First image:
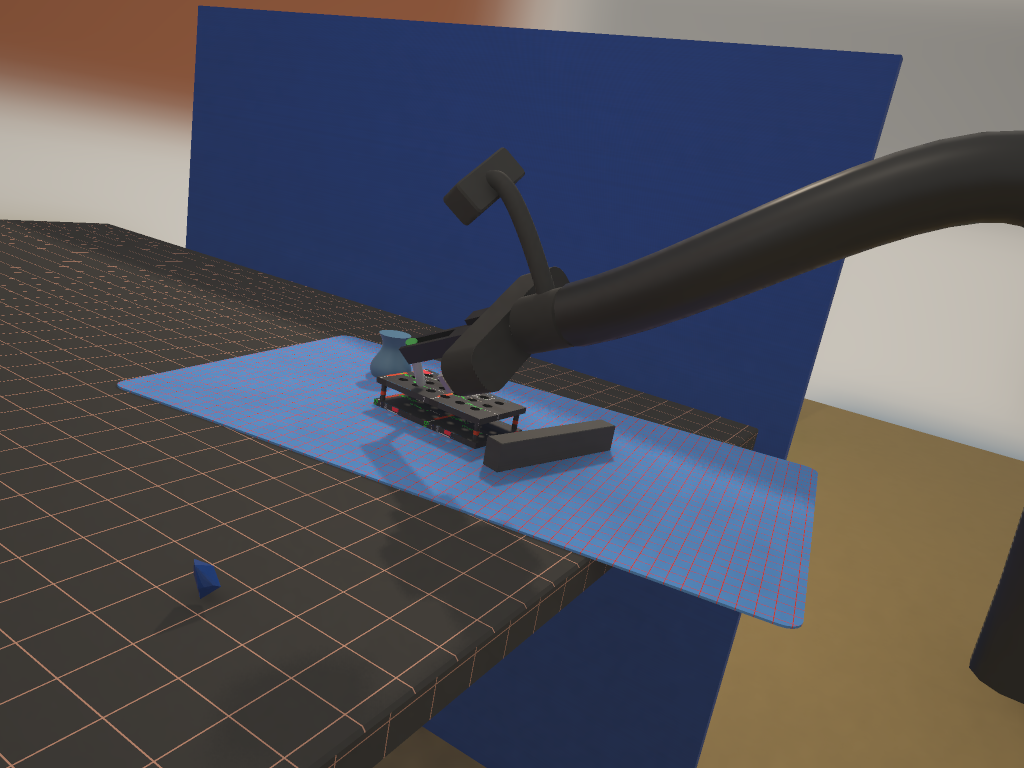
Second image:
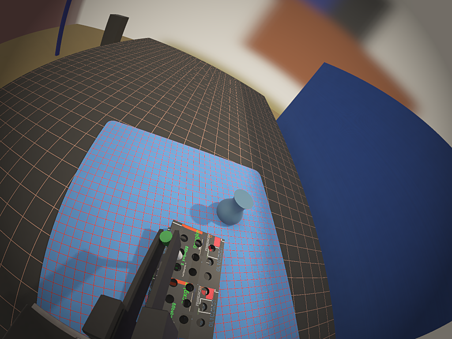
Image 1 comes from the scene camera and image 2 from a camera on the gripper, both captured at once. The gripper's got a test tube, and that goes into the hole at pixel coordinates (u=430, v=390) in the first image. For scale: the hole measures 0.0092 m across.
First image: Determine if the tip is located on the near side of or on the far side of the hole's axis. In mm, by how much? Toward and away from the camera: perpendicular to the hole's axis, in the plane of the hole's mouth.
far side, 5.8 mm
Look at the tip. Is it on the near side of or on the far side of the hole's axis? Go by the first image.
far side
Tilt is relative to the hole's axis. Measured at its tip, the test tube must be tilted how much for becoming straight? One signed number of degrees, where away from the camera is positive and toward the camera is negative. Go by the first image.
-25°
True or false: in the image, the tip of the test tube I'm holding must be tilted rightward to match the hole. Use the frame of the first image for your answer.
False
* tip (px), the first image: (421, 383)
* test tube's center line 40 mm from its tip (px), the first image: (413, 349)
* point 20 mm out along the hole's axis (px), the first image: (434, 369)
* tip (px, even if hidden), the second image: (178, 256)
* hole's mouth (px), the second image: (176, 267)
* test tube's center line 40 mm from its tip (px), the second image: (168, 241)
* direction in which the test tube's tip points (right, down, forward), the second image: [-0.01, 0.72, 0.69]
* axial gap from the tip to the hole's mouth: 3.5 mm
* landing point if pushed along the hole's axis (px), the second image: (177, 257)
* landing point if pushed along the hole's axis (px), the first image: (420, 387)
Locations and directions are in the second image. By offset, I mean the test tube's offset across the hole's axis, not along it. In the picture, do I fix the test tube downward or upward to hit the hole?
Fix it downward in the picture.
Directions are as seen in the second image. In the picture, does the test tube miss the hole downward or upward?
It misses upward in the picture.
